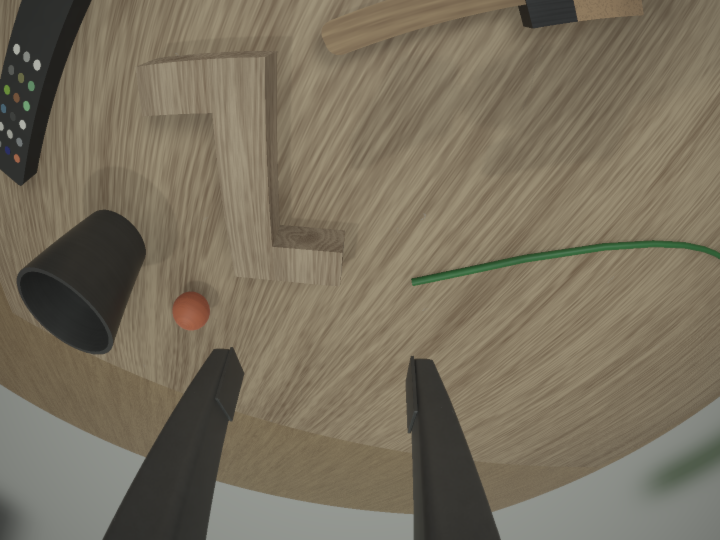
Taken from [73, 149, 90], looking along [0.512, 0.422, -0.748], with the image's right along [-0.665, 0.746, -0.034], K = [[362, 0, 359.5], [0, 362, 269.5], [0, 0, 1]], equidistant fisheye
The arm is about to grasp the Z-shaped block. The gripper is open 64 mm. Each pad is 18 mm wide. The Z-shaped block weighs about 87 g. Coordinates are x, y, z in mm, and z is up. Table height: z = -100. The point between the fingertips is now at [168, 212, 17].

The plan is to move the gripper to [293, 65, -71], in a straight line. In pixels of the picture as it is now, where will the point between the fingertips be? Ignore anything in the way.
[71, 227]

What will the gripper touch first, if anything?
The cup

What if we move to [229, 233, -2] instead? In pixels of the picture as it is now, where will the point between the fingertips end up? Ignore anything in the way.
[289, 395]

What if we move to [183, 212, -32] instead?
[313, 293]
